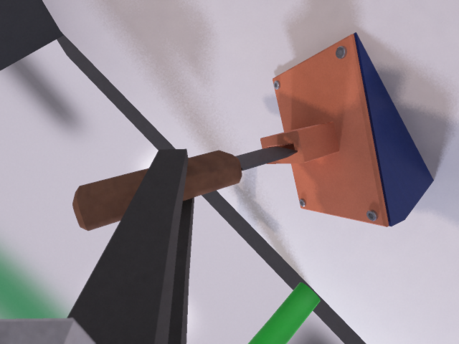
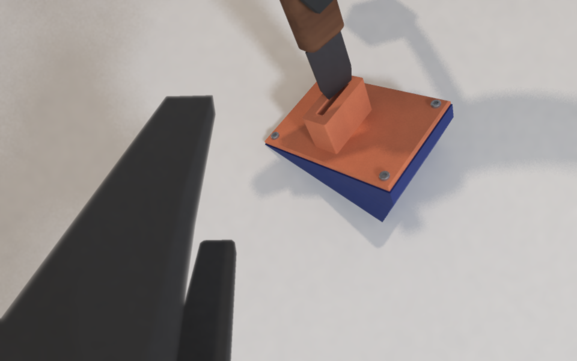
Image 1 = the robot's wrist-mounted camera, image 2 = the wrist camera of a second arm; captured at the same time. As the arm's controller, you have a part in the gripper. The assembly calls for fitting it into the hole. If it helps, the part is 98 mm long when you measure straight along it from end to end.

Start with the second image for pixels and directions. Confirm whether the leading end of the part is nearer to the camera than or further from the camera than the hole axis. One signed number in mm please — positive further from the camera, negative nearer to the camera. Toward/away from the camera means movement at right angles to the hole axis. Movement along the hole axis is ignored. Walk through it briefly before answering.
The second image: tip at [339, 89], hole at [332, 98]
The first image: tip at [286, 149], hole at [279, 149]
Let g be the gap along the axis, d the offset away from the second image's camera, and s the offset to the right in the second image
s ≈ 5.0 mm
In the second image it looks 2.7 mm out along the axis: 0.78 g + 0.63 d - 0.01 s = 2.7
In the first image it looks -3.4 mm out along the axis: 0.84 g - 0.4 d - 0.37 s = -3.4
Solving: g = 0.1 mm, d = 4.2 mm
Answer: +4.2
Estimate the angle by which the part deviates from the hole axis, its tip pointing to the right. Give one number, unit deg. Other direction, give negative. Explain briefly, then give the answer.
Tip at [339, 89]
30 mm back along its center line: [323, 43]
If it were straight, that would be at [323, 43]
The difference has a component of 0.0 px to the left
At about 2.11 px/mm, that's 0.0 / 2.11 = 0.0 mm
Its rear end leans asin(0.0 / 30) = 0° that way
Answer: 0
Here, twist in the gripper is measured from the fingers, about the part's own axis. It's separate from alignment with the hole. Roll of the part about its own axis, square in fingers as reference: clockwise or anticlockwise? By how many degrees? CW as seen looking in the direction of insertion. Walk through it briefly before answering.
Across its tip, its midline runs from [328, 99] to [351, 79]
Square in the fingers, that would run from [325, 96] to [354, 82]
So it's rolled about 23° anticlockwise
Answer: 23° anticlockwise
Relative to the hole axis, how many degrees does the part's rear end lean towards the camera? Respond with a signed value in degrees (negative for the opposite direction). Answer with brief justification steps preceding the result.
Tip at [339, 89]
30 mm back along its center line: [323, 43]
If it were straight, that would be at [323, 43]
The difference has a component of 0.0 px further from the camera
At about 1.13 px/mm, that's 0.0 / 1.13 = 0.0 mm
Its rear end leans asin(0.0 / 30) = 0° that way
Answer: 0
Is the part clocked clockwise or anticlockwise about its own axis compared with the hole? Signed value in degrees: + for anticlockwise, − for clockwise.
-11
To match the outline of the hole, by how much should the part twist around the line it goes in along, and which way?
Anticlockwise, 11°.
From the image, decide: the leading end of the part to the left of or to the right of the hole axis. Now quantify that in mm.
5.0 mm right
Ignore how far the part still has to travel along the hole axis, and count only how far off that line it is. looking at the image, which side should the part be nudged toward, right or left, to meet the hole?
left
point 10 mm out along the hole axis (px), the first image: [264, 153]
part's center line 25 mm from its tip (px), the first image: [244, 161]
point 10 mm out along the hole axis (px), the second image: [327, 83]
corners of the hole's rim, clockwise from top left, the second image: [342, 82], [348, 83], [322, 114], [316, 112]
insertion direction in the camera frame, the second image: [0.35, 0.60, 0.72]
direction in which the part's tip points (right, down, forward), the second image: [0.36, 0.60, 0.72]
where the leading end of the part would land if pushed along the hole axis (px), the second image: [340, 89]
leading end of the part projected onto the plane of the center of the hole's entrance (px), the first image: [287, 149]
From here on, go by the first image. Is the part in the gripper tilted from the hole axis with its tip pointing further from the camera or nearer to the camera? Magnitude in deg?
0°
